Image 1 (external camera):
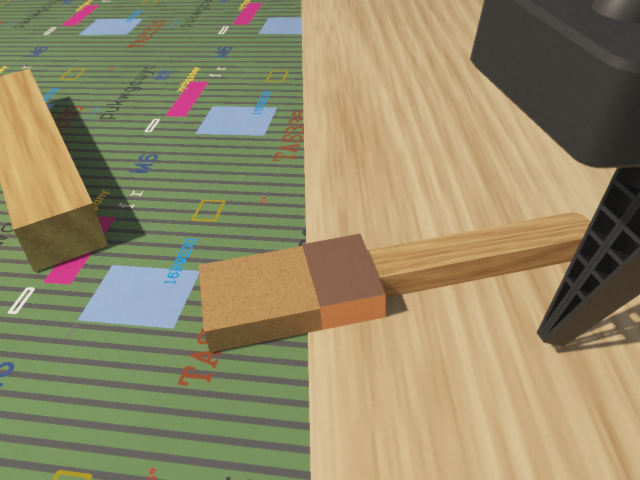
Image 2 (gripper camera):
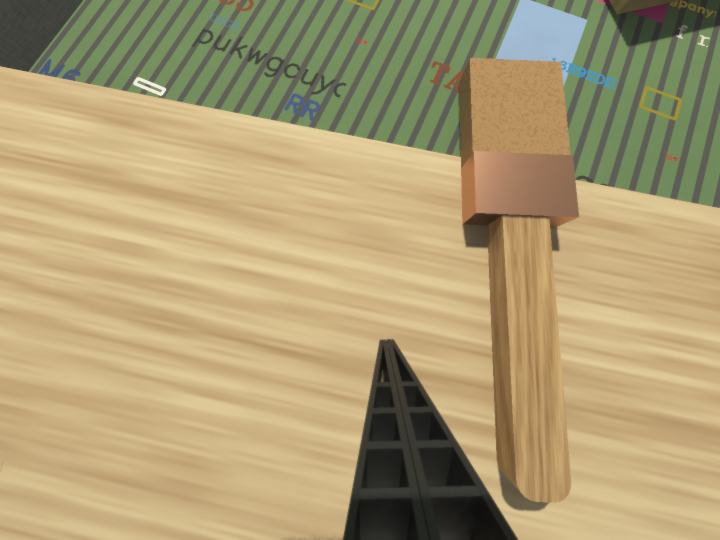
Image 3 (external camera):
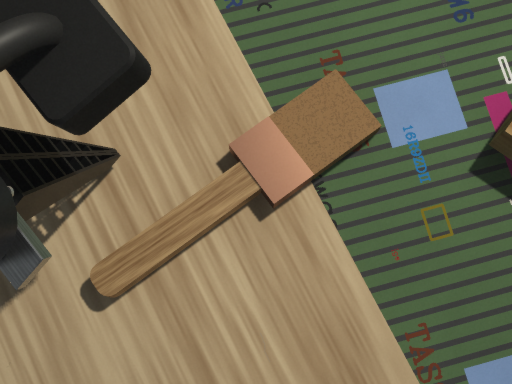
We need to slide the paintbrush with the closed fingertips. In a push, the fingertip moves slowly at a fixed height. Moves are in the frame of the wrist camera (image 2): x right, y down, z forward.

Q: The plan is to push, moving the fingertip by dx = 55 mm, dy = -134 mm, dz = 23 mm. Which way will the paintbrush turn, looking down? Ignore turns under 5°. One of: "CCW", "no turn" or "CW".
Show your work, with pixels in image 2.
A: The push goes from (386, 350) to (499, 46).
In image 2, it goes mostly up.
The center of mass is at (516, 219).
The push's line passes left of the center of mass.
Pushing up, left of the center of mass, turns it clockwise.
Answer: CW
